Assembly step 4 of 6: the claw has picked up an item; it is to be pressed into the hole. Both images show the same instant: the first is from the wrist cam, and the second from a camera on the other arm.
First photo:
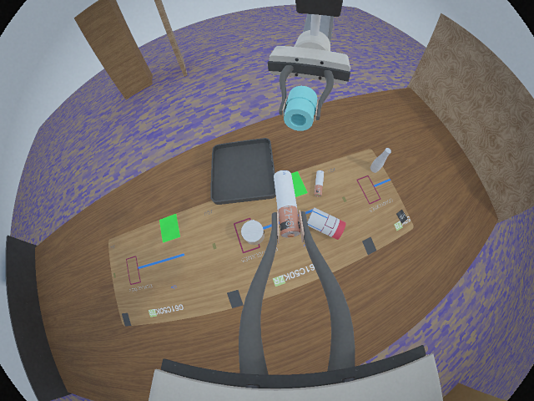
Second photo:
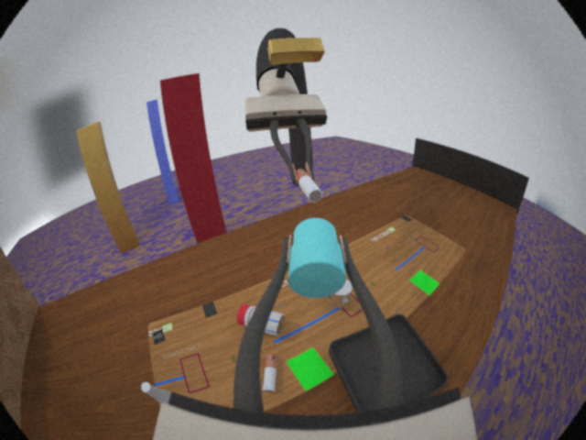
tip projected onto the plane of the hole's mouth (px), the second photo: (319, 239)

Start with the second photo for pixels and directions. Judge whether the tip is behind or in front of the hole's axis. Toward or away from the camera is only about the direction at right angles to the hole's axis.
behind

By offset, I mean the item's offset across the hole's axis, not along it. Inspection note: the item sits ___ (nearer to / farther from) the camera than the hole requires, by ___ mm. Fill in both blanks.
Farther from, 4.4 mm
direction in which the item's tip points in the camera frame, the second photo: [0.27, 0.58, -0.76]
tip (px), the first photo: (282, 175)

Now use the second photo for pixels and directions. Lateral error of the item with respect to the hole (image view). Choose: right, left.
Right
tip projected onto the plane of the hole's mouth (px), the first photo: (294, 123)
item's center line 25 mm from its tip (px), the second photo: (307, 184)
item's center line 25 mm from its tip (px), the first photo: (286, 202)
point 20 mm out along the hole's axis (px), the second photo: (314, 218)
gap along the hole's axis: 63.3 mm

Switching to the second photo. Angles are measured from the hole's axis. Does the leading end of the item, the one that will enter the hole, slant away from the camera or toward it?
away

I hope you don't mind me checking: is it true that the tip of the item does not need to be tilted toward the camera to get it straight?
No
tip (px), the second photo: (315, 196)

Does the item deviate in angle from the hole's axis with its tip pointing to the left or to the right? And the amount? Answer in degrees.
18° right

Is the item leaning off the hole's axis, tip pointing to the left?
no
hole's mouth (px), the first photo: (298, 120)
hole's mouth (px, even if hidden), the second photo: (314, 235)
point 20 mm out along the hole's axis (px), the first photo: (295, 134)

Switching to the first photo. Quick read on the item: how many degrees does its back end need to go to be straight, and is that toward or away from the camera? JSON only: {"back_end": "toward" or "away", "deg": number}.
{"back_end": "away", "deg": 5}

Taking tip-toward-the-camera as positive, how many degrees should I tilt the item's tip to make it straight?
5 degrees
